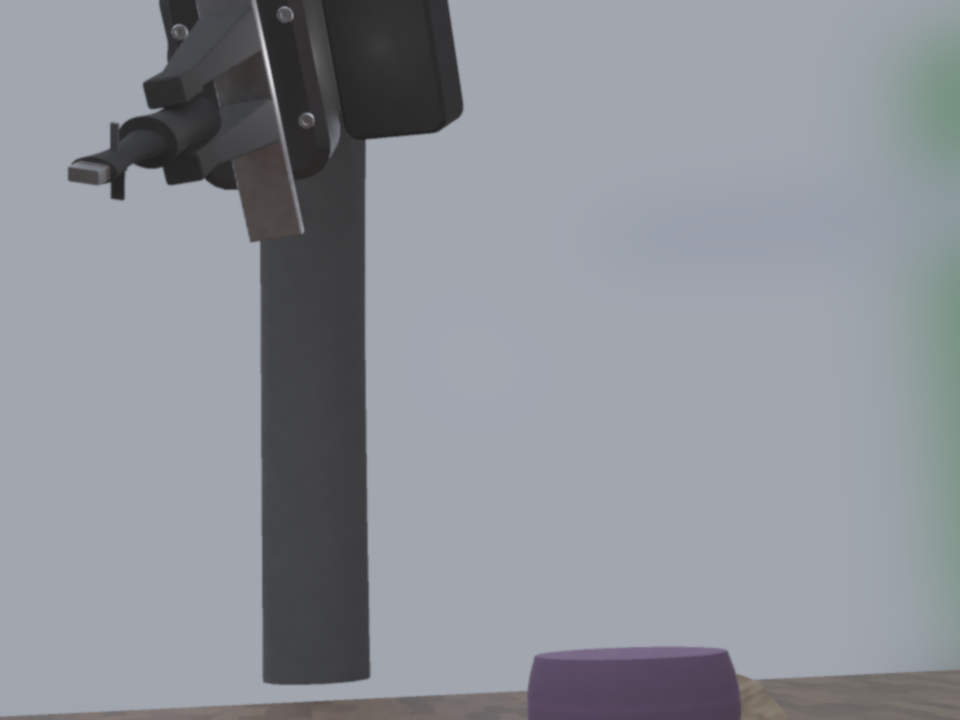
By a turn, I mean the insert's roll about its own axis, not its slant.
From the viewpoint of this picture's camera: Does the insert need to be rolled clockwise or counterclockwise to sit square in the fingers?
Counterclockwise
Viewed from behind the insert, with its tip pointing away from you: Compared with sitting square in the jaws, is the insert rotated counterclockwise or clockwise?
Counterclockwise
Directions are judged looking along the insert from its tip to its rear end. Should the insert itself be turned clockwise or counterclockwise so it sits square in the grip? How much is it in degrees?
Counterclockwise, 16°
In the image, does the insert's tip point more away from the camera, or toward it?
Toward
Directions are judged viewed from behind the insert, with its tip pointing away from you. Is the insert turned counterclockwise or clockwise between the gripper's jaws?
Counterclockwise
